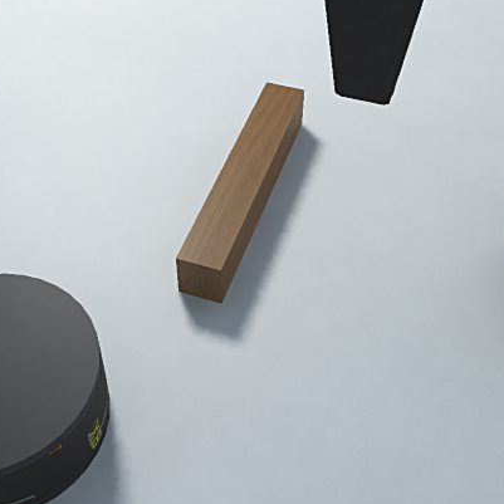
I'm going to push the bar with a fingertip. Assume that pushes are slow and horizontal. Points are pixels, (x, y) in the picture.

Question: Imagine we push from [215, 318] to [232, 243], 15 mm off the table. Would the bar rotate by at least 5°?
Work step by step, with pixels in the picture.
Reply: In the picture, it goes mostly up.
The center of mass is at [246, 183]. Projected to the push's height, it's at [246, 178].
The push's line passes through the center of mass.
Pushing up, through the center of mass, slides it with almost no turn.
Answer: No
